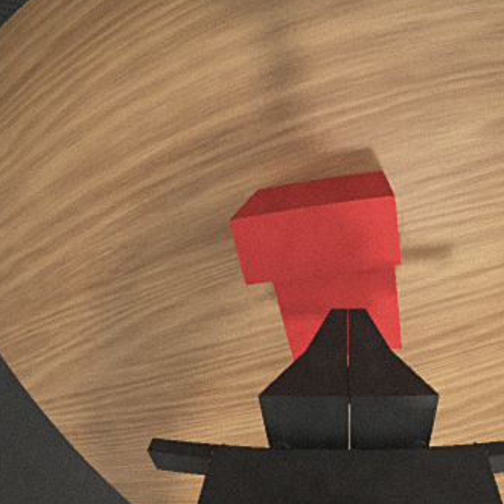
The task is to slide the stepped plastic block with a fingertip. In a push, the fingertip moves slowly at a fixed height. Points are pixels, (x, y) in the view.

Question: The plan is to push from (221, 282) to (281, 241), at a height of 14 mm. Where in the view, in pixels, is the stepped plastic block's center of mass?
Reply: (327, 253)

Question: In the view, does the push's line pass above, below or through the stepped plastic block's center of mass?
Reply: Above it

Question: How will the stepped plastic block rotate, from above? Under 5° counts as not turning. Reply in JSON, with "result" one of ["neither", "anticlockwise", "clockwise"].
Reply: {"result": "clockwise"}
